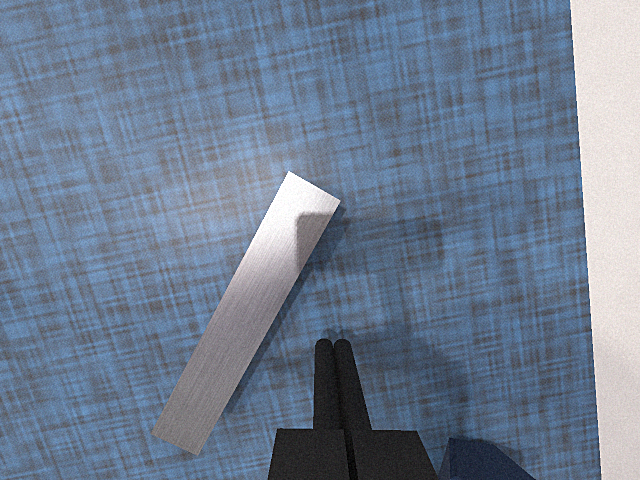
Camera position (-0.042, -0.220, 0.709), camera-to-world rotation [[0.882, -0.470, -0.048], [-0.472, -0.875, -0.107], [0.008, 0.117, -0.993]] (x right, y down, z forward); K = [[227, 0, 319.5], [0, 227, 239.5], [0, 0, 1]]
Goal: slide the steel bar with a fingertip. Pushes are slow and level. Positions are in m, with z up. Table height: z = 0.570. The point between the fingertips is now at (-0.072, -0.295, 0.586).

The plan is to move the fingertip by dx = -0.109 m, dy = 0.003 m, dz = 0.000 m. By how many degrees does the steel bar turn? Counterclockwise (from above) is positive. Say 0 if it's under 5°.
-15
